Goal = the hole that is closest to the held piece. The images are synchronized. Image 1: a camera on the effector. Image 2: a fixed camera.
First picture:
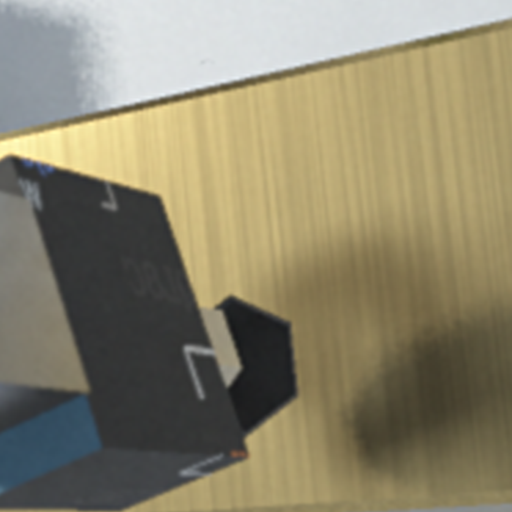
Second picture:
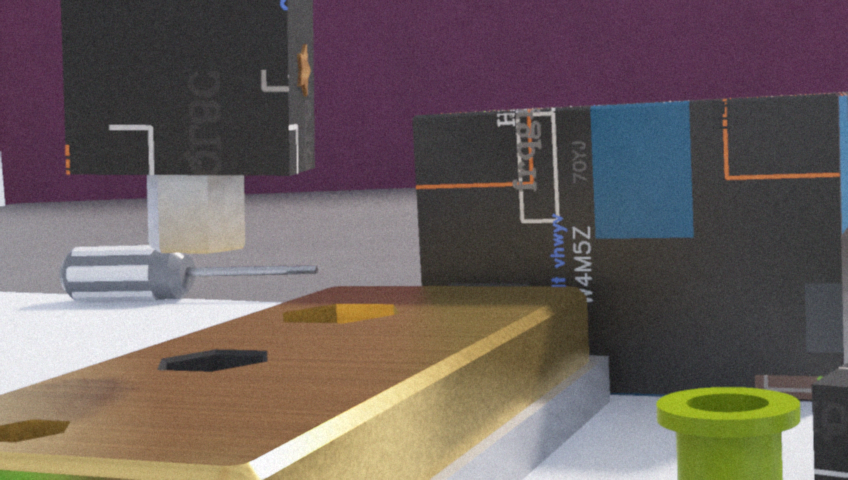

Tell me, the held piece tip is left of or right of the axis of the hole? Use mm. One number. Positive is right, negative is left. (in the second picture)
-1.3
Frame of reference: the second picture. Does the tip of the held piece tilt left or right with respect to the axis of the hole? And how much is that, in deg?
left, 2.7 deg
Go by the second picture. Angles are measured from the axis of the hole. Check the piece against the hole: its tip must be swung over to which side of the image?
Right
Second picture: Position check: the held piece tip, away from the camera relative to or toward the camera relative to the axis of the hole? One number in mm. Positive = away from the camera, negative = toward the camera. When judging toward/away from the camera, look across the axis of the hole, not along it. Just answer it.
-2.4
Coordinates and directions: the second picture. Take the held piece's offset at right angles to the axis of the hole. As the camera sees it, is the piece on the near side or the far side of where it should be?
the near side
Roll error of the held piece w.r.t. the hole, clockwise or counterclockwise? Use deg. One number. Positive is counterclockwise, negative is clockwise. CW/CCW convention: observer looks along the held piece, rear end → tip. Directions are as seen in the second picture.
16.1
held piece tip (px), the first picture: (189, 360)
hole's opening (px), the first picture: (237, 366)
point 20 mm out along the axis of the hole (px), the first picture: (160, 363)
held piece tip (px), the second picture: (196, 248)
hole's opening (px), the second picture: (213, 360)
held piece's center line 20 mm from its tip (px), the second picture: (193, 113)
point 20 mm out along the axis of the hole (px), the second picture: (204, 229)
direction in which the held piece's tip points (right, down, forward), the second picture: [0.00, 0.99, 0.11]
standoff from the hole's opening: 17.5 mm
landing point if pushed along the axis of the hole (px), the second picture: (205, 363)
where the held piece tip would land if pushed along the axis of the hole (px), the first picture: (256, 362)
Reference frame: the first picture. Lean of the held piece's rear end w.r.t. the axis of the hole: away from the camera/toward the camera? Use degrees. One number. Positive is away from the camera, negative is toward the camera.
0.7
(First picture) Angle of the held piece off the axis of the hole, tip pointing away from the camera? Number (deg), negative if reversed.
-0.7
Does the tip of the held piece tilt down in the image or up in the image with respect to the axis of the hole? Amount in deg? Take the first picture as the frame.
down, 3.0 deg
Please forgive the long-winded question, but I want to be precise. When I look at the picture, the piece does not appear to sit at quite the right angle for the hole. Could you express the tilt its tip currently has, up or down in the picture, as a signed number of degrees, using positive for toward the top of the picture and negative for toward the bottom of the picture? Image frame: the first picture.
-3.0°
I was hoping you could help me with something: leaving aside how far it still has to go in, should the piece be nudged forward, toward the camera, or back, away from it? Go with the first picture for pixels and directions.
back
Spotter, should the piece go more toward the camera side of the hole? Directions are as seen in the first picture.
No
